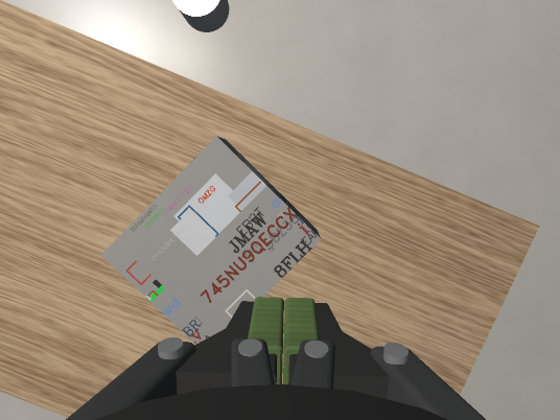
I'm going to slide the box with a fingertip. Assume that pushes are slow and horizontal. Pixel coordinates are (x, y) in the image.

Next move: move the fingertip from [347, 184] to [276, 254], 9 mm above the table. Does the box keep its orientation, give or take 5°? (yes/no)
no
